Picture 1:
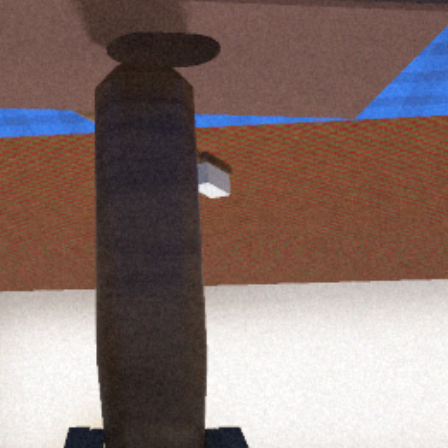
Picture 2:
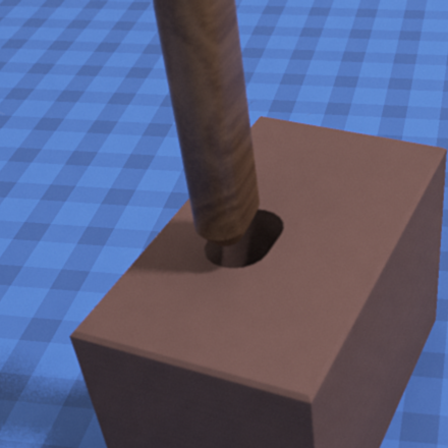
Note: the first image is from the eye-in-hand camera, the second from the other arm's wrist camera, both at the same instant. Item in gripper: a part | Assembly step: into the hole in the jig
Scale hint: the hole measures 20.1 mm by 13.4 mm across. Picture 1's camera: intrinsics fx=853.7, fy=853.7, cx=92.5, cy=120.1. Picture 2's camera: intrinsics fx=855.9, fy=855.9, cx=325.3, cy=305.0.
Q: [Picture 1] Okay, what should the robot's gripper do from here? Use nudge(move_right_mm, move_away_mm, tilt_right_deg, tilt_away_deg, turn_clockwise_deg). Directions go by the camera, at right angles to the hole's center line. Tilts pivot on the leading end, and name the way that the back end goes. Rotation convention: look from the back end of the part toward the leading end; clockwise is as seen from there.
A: nudge(3.6, 1.5, 0, 1, 4)

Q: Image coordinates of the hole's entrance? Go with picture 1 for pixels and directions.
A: (163, 50)

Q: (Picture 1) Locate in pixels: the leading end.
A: (143, 69)

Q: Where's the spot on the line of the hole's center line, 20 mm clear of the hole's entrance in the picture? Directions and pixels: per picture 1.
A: (167, 158)

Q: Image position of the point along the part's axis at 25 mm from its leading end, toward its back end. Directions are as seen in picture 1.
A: (147, 210)

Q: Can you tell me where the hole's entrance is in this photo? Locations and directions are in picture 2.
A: (244, 237)

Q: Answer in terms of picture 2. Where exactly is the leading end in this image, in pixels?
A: (230, 230)

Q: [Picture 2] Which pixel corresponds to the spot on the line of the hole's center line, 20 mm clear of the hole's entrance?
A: (233, 153)

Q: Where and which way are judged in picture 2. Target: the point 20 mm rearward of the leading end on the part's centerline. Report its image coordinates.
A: (216, 143)

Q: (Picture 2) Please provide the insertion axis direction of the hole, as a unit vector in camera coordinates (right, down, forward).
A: [0.04, 0.74, 0.67]

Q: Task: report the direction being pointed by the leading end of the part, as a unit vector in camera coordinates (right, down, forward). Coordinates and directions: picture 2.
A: [0.05, 0.74, 0.67]

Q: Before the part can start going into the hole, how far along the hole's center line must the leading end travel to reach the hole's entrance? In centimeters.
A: 0.42 cm

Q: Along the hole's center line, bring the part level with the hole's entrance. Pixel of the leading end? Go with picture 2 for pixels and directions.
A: (232, 247)

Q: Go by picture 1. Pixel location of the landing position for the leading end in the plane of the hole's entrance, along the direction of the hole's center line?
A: (142, 47)

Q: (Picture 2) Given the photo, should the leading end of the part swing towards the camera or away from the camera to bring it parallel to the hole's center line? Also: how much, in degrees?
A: 0°
